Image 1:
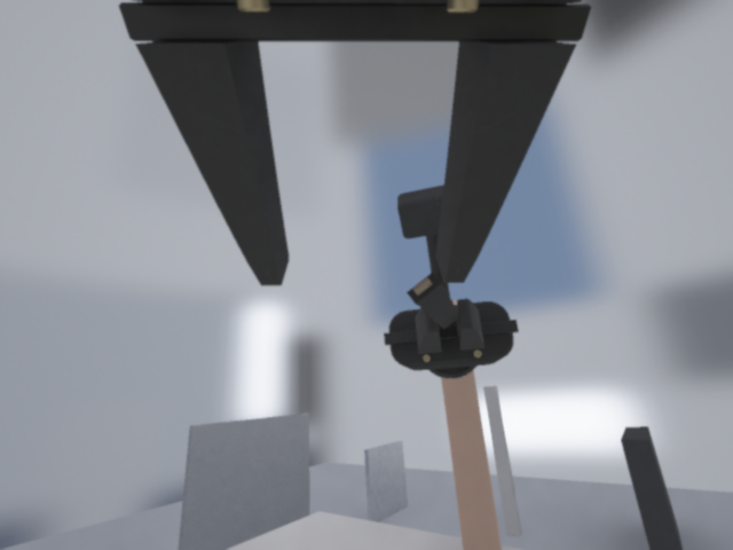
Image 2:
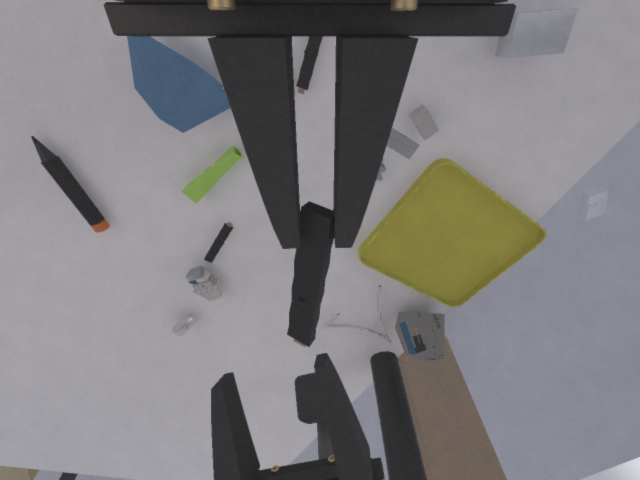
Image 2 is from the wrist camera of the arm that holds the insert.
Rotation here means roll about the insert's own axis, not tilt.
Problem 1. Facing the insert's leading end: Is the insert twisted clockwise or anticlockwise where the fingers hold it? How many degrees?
anticlockwise, 30 degrees
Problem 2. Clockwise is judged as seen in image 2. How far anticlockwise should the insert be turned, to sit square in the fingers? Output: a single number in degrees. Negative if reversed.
30
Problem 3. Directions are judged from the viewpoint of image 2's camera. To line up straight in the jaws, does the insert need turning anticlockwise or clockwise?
anticlockwise
